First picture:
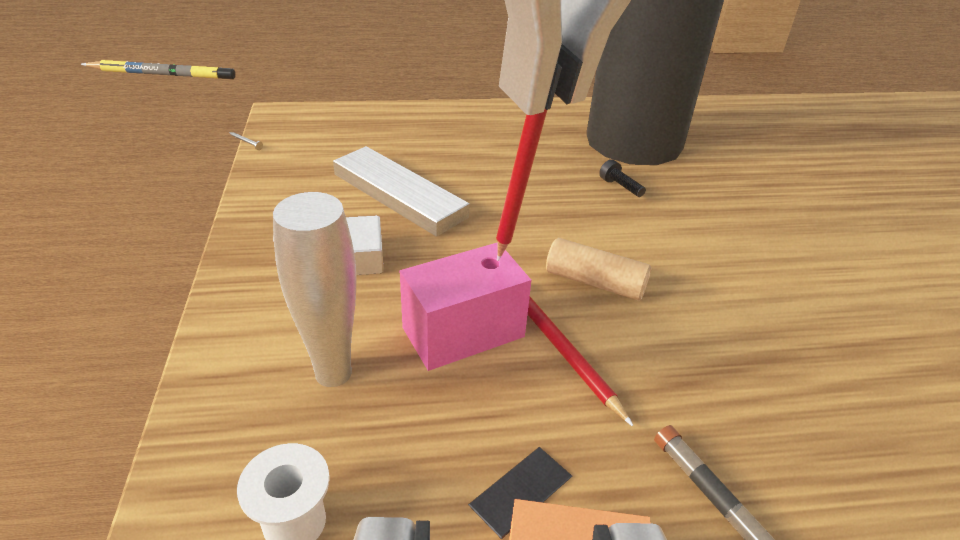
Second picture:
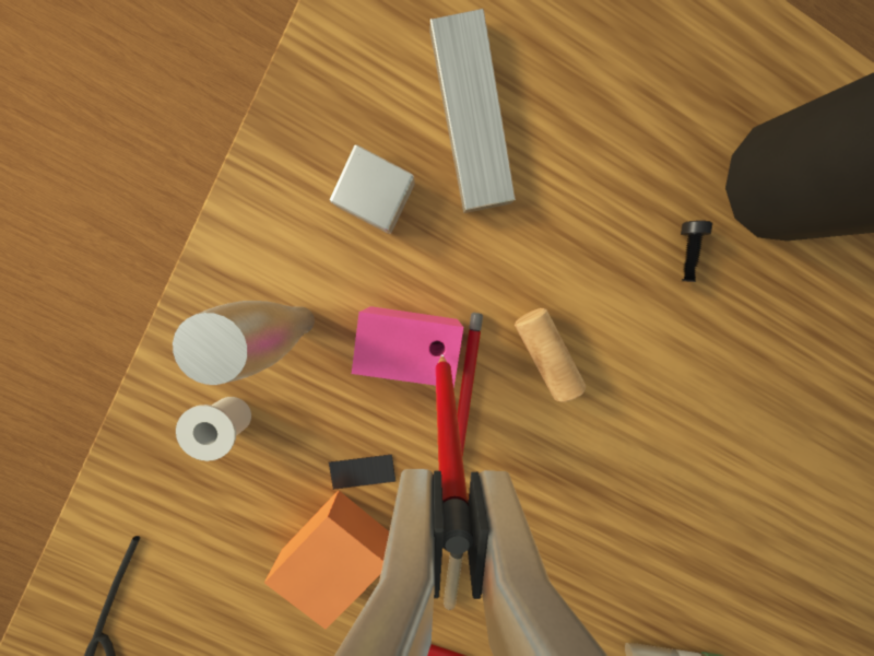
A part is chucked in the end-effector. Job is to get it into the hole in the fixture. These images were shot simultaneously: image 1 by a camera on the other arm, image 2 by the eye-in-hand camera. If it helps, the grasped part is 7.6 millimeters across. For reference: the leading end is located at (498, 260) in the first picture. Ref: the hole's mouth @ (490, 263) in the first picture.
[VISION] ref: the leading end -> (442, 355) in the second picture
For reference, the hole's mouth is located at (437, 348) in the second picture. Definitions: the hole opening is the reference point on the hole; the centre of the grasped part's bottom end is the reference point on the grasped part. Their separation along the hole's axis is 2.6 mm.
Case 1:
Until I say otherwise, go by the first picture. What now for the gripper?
Tilt the part's tail end 6.9° to the left and 9.3° away from the viewer, pivoting on its leading end. Move the part 4 mm to the left and 1 mm away from the viewer. Then guide it straight in.
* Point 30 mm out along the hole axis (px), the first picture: (493, 212)
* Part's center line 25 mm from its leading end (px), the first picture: (507, 224)
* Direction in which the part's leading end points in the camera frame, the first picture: [-0.15, 0.65, 0.75]
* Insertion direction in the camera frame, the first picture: [-0.04, 0.77, 0.63]
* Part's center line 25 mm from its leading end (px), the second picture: (443, 377)
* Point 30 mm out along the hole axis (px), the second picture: (439, 361)
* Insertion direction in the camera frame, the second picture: [-0.03, -0.13, 0.99]
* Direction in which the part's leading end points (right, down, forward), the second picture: [-0.02, -0.33, 0.94]
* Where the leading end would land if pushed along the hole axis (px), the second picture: (442, 354)
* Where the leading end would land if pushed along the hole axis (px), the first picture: (498, 264)
